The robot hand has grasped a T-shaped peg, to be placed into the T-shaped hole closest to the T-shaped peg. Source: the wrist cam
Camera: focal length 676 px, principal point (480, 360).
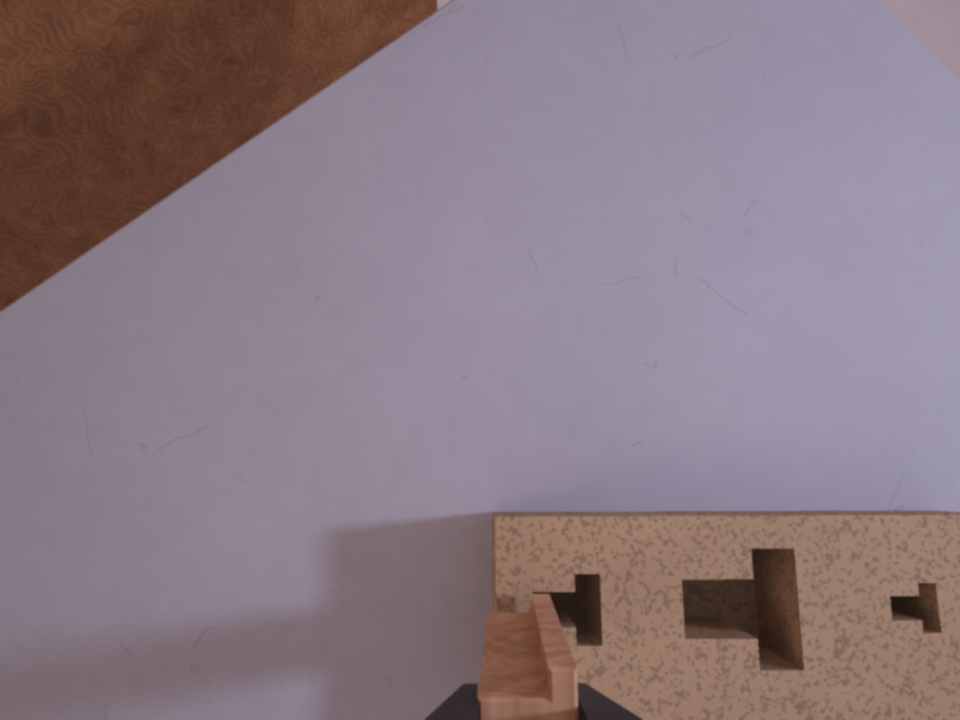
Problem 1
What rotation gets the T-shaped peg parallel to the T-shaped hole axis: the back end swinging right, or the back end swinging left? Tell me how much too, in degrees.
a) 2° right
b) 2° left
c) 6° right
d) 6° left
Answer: a
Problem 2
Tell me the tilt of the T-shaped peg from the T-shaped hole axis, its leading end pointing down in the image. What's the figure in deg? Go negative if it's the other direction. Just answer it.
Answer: -1
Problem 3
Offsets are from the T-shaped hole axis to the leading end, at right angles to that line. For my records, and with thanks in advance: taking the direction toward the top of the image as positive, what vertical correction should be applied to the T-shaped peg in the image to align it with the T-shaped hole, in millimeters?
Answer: +4.2 mm
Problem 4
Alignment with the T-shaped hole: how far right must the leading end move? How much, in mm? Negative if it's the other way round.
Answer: 17.1
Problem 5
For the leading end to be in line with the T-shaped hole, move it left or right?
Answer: right
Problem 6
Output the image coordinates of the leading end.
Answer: (518, 625)
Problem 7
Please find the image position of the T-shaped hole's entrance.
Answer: (567, 609)
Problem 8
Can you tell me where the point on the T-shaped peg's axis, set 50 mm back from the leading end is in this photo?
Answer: (522, 667)
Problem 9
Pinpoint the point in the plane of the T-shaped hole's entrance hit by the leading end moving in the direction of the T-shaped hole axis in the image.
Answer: (517, 622)
